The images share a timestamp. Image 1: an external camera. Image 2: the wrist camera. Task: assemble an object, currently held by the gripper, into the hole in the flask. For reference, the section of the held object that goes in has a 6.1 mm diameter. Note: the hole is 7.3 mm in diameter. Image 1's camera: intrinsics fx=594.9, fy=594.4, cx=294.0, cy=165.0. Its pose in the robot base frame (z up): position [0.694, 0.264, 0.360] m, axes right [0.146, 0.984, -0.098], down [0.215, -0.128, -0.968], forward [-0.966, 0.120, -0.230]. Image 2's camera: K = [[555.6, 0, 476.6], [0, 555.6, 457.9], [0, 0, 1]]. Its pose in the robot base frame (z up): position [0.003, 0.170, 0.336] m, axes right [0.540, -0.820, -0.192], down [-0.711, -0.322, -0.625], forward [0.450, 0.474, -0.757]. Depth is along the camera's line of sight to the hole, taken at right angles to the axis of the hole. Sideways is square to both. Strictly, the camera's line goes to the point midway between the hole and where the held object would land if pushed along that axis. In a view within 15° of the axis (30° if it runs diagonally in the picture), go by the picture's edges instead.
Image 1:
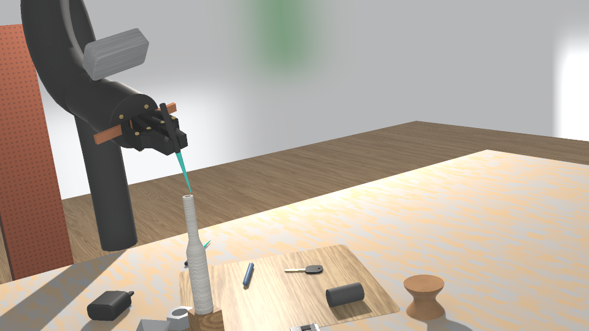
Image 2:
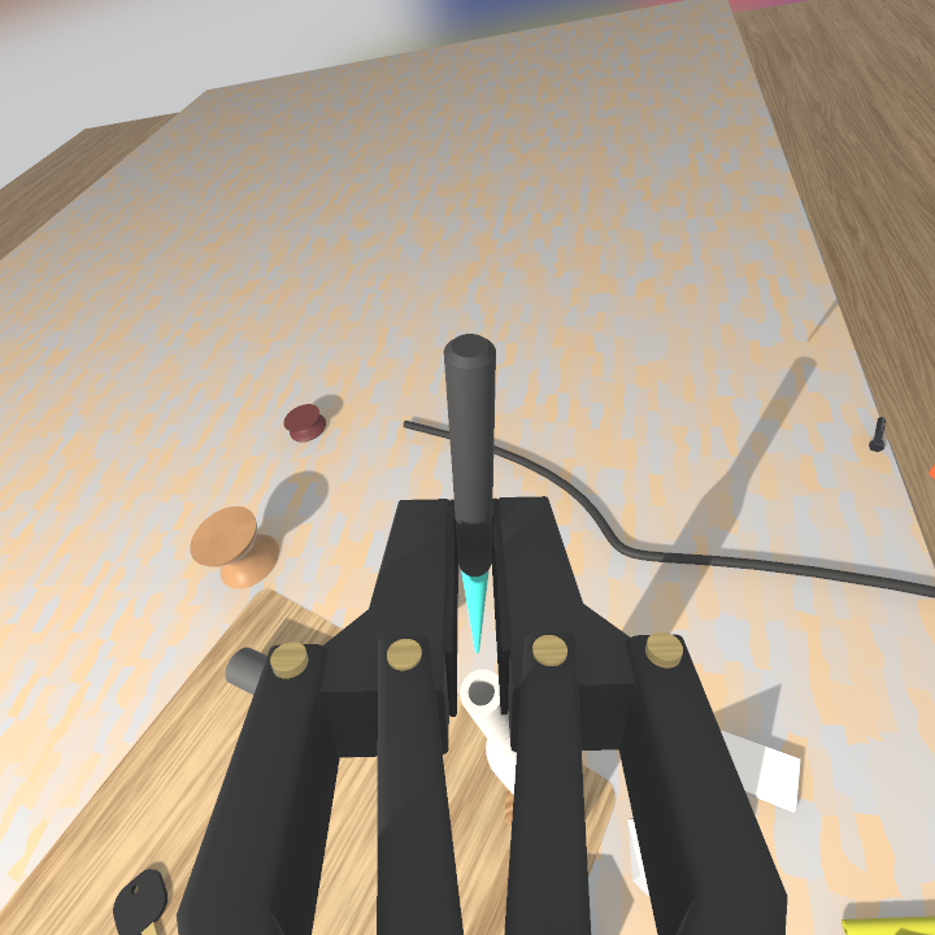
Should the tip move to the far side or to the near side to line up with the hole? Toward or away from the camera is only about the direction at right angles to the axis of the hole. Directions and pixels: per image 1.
far side
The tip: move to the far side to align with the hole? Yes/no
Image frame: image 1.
yes
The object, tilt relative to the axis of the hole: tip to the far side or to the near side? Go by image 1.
far side
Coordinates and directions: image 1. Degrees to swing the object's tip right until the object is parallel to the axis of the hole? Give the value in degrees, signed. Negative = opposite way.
-9
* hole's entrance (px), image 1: (187, 196)
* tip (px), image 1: (191, 192)
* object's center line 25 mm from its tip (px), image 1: (184, 171)
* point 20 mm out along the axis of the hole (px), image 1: (185, 179)
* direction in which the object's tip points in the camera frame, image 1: [0.23, 0.91, 0.34]
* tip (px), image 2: (477, 650)
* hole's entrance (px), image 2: (481, 691)
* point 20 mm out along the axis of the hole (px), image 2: (466, 666)
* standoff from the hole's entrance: 6 mm
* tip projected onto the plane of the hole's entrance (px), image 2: (481, 659)
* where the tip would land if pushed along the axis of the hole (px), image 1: (191, 197)
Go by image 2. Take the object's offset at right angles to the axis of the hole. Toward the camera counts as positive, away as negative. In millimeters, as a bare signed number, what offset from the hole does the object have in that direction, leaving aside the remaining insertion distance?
-8
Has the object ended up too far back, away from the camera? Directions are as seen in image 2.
Yes
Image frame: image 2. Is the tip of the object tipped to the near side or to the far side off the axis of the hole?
far side
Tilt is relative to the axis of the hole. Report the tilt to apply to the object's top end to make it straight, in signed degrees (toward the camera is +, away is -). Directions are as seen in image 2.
-5°
